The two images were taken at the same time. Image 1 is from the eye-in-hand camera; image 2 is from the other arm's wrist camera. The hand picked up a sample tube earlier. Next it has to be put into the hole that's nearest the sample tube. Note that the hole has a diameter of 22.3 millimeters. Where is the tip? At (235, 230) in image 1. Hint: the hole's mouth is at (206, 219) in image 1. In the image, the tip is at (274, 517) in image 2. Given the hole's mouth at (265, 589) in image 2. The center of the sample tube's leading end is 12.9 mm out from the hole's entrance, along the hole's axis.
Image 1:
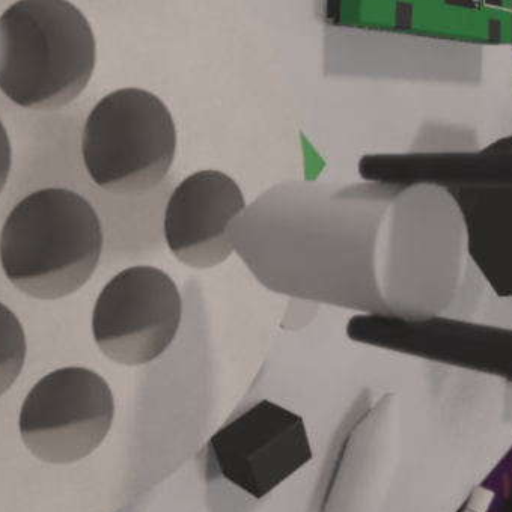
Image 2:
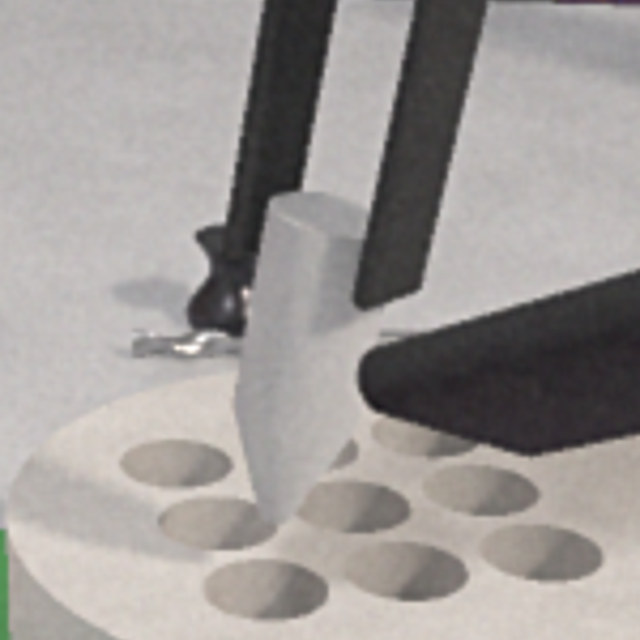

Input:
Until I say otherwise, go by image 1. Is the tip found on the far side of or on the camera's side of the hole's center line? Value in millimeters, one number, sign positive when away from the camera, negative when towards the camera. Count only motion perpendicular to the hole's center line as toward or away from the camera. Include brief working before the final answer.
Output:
Image 1: tip at (235, 230), hole at (206, 219)
Image 2: tip at (274, 517), hole at (265, 589)
Let g be the gap along the axis, d the offset away from image 1's camera, and s the offset downward in image 1
s ≈ 0.8 mm
In image 1 it looks 6.2 mm out along the axis: 0.6 g + 0.8 d = 6.2
In image 2 it looks 12.3 mm out along the axis: 0.88 g - 0.35 d + 0.33 s = 12.3
Solving: g = 12.9 mm, d = -1.9 mm
Answer: -1.9
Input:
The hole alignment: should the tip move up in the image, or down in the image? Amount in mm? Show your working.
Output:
Tip at (235, 230), hole at (206, 219)
Gap along the axis ≈ 12.9 mm
Pushed straight in, it lands at (199, 221)
Its miss has a component of 3.6 px down in the image
Scale that way ≈ 4.54 px/mm
Offset = 3.6 / 4.54 = 0.8 mm
Answer: up, 0.8 mm
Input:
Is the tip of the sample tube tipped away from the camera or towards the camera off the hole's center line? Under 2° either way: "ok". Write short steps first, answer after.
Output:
If it were straight, the sample tube would be seen about 39° from end-on
It's seen about 33° from end-on
Its tail end leans 39 - 33 = 6° towards the camera, so its tip points away from the camera
Answer: away
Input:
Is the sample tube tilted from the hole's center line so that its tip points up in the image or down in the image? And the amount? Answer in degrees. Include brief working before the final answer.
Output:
Tip at (235, 230)
50 mm back along its center line: (413, 251)
If it were straight, that would be at (428, 280)
The difference has a component of 24.5 px up in the image
At about 6.42 px/mm, that's 24.5 / 6.42 = 3.8 mm
Its tail end leans asin(3.8 / 50) = 4° that way, so its tip points down in the image
Answer: down, 4°
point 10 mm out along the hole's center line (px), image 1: (234, 226)
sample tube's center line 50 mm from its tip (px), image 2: (332, 228)
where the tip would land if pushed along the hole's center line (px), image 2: (270, 584)
